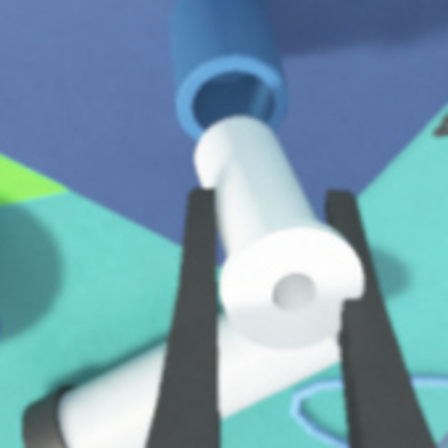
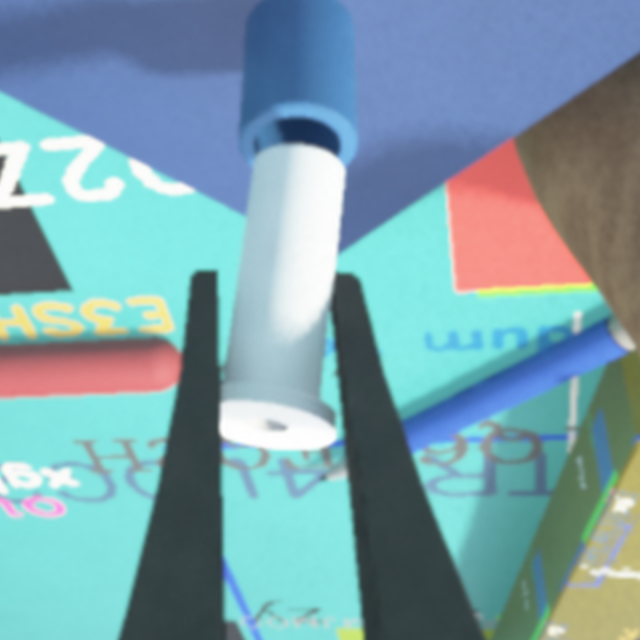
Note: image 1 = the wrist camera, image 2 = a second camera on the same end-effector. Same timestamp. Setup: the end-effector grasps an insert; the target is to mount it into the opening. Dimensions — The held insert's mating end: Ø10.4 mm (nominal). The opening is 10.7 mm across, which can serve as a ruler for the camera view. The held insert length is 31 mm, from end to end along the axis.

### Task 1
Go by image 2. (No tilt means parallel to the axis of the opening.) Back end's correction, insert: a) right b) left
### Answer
a
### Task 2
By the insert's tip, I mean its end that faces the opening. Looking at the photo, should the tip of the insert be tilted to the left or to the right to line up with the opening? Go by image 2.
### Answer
To the left.
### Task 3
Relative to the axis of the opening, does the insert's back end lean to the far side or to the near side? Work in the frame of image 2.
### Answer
Far side
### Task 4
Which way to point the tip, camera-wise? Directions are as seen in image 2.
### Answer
Away from the camera.
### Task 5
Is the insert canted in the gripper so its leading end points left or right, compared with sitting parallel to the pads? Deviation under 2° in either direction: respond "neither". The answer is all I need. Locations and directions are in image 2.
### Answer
Right
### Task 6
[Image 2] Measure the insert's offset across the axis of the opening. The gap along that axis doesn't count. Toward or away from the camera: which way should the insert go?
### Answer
Away from the camera
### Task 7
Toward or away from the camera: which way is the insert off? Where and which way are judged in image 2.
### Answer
Toward the camera
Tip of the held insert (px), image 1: (237,155)
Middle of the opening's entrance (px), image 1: (233,105)
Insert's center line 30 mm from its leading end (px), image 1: (292,287)
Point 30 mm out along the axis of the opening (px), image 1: (260,266)
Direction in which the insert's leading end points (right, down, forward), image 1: [-0.12, -0.36, 0.93]
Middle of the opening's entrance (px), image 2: (297,145)
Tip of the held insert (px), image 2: (298,168)
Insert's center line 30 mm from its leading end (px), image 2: (267,418)
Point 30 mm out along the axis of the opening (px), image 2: (293,360)
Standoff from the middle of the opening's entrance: 6.3 mm
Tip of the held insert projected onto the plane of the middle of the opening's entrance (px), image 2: (299,128)
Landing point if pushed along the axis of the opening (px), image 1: (232,126)
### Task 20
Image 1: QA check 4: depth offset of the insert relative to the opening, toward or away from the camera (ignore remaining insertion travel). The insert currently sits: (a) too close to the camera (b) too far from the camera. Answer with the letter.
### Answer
b
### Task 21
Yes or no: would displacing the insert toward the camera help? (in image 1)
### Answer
Yes
